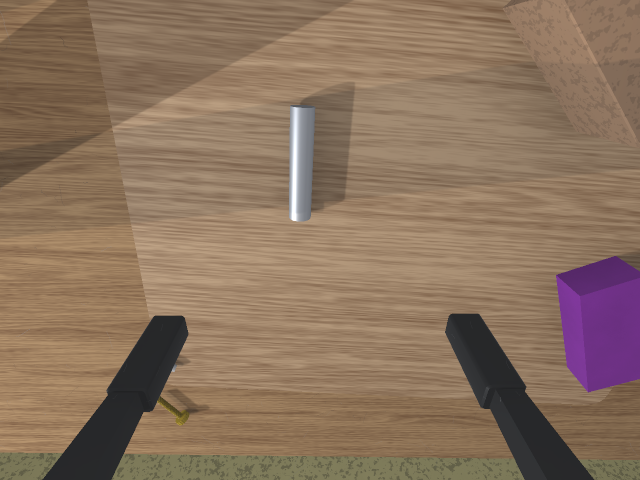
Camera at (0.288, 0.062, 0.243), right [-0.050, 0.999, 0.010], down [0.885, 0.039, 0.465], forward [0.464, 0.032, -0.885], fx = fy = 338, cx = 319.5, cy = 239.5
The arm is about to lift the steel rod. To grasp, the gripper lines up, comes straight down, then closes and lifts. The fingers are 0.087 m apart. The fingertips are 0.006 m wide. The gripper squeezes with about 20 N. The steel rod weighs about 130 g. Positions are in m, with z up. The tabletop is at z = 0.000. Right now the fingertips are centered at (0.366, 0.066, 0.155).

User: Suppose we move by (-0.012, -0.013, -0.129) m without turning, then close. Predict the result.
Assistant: The fingers miss it, and close on air.

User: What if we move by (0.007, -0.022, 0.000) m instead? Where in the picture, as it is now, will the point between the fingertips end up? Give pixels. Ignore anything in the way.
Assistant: (251, 339)

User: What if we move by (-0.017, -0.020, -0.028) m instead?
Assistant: (266, 239)

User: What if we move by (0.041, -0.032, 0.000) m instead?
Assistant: (231, 402)

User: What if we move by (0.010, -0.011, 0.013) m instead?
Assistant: (281, 376)

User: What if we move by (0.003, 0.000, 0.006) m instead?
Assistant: (316, 344)

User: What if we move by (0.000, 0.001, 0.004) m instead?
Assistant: (319, 333)

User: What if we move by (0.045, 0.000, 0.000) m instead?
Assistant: (312, 412)
